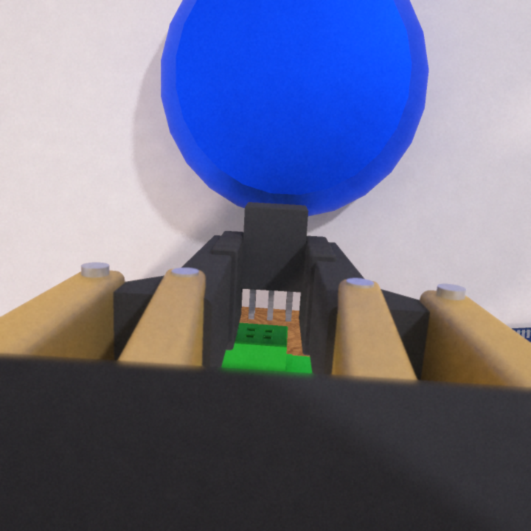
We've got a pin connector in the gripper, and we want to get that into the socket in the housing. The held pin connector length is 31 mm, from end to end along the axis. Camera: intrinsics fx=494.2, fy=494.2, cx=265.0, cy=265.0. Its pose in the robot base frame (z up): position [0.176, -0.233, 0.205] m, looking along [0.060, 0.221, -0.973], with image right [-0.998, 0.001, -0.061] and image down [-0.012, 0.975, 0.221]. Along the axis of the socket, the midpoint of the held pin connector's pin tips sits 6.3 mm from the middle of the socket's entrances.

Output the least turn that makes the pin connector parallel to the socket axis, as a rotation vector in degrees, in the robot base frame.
[0, 0, 0]
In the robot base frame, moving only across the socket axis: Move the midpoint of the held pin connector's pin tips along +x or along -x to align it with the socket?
+x
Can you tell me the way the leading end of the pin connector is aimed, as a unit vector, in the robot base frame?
[0.06, 1.00, 0.00]
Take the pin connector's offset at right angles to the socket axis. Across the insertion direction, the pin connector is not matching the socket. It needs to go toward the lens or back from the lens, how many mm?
Back from the lens, 3 mm.
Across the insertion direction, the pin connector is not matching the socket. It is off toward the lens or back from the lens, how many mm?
Toward the lens, 3 mm.
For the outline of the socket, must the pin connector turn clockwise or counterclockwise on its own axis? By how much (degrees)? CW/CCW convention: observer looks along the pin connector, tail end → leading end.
clockwise, 2 deg
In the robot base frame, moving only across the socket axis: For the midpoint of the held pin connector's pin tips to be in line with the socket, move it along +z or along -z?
-z
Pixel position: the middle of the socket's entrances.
(250, 332)
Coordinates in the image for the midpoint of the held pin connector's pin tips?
(269, 316)
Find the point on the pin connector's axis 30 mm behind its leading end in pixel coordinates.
(276, 209)
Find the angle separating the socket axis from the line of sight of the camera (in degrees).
69 deg
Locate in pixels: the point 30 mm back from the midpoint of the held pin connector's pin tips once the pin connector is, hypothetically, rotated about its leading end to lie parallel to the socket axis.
(276, 209)
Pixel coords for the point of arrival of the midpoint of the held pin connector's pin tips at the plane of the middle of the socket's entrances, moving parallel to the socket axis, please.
(268, 337)
